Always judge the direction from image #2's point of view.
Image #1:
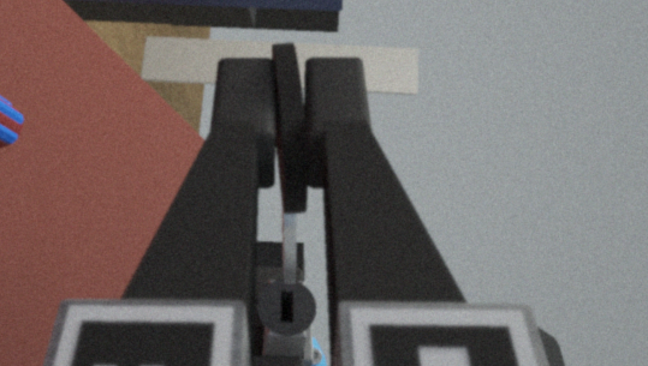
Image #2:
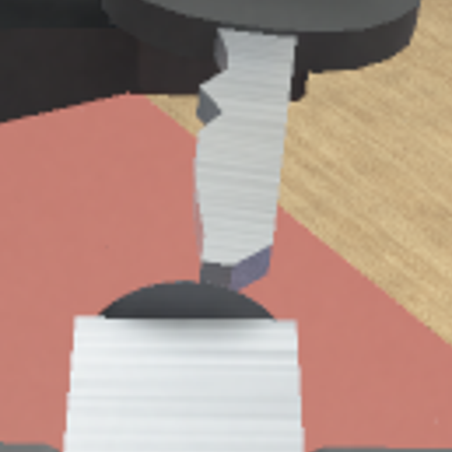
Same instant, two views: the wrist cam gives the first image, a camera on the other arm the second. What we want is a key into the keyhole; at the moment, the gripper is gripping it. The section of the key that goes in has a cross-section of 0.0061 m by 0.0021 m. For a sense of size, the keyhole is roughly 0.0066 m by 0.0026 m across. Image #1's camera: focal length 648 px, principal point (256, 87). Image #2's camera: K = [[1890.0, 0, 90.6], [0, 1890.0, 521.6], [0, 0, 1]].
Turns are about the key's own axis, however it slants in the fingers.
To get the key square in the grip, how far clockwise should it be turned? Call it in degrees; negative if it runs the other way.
-5

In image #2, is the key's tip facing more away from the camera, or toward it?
Toward
